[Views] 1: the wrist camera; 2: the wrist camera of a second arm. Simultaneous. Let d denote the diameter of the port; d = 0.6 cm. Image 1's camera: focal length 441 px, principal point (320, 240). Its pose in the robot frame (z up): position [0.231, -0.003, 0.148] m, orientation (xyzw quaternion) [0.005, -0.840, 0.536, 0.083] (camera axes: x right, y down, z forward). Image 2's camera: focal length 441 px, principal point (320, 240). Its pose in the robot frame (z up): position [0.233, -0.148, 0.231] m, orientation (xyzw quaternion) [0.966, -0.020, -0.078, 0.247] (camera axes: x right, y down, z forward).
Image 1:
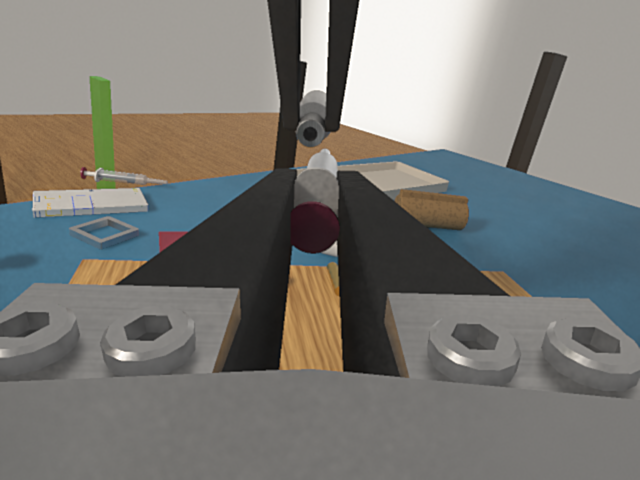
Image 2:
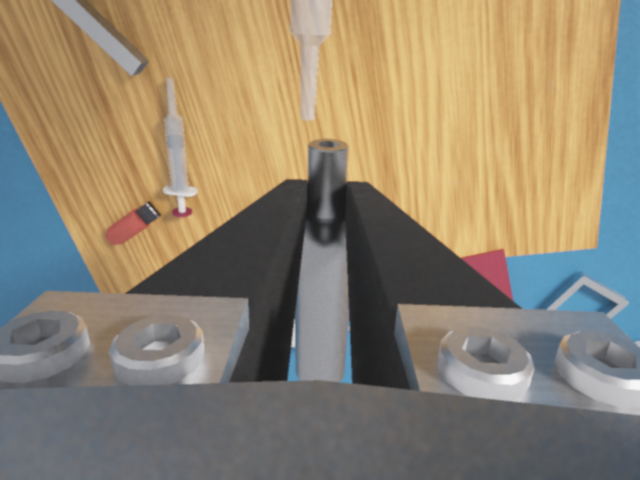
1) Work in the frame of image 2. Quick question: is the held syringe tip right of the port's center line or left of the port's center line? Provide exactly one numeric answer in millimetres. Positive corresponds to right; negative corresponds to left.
-6.1
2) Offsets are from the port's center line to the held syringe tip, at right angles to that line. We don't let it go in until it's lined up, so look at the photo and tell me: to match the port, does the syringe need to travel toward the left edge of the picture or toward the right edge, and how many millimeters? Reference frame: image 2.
Toward the right edge, 6.1 mm
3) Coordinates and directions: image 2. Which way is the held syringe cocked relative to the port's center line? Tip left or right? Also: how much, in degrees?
1° left
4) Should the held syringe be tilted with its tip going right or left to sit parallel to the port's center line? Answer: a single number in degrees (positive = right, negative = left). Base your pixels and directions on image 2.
1
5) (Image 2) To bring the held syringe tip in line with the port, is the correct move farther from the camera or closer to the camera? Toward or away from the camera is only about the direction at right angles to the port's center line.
closer
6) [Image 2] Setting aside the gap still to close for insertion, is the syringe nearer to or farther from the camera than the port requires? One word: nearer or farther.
farther
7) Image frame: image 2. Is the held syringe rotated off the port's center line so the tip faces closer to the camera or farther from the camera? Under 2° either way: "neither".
neither
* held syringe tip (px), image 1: (324, 153)
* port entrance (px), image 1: (310, 134)
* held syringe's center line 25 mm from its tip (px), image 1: (322, 168)
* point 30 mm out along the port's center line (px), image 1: (306, 150)
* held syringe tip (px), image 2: (307, 118)
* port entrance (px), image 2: (328, 144)
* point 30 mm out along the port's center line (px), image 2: (332, 24)
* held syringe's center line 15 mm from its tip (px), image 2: (309, 62)
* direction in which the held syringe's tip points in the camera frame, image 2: [-0.05, 0.86, 0.51]
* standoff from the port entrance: 5.3 mm
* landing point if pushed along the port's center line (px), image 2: (307, 136)
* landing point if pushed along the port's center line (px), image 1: (325, 150)
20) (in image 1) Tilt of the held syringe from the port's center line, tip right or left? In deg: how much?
1° right
